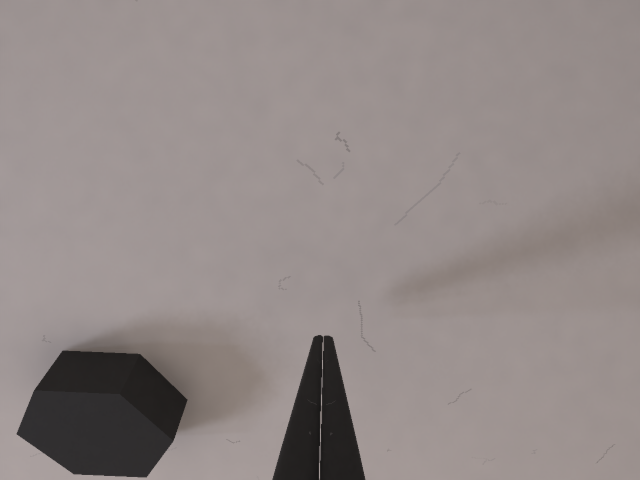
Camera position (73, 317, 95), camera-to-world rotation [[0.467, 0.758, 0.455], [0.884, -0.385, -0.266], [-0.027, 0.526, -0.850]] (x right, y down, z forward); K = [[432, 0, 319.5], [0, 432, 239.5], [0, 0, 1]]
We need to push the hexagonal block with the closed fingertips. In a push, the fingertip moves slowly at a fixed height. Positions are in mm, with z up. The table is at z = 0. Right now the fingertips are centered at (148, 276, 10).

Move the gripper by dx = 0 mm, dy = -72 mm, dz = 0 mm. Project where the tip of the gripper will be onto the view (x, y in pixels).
(120, 415)

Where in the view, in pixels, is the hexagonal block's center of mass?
(105, 416)

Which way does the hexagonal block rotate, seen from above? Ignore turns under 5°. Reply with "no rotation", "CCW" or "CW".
no rotation

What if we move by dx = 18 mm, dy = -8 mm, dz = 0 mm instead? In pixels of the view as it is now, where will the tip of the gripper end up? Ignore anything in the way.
(326, 390)
